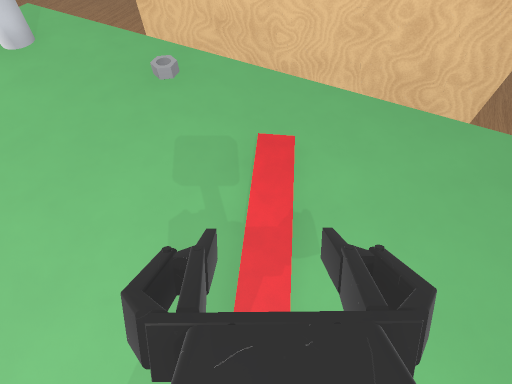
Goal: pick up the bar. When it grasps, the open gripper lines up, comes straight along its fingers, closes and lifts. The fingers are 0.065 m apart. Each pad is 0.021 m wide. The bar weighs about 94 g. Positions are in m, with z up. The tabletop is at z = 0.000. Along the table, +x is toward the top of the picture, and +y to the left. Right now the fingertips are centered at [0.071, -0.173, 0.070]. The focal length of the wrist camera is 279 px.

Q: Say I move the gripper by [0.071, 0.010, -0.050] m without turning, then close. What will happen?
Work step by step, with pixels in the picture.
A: Open fingertips: [218, 195] and [289, 195]
Their height above the table: 0.020 m
Way in: a finger hits the bar at [293, 206].
Answer: A finger hits the bar on the way in.

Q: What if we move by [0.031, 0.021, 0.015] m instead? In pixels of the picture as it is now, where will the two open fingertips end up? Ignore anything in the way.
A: [186, 189] and [287, 188]

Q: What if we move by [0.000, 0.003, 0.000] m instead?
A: [211, 244] and [316, 243]
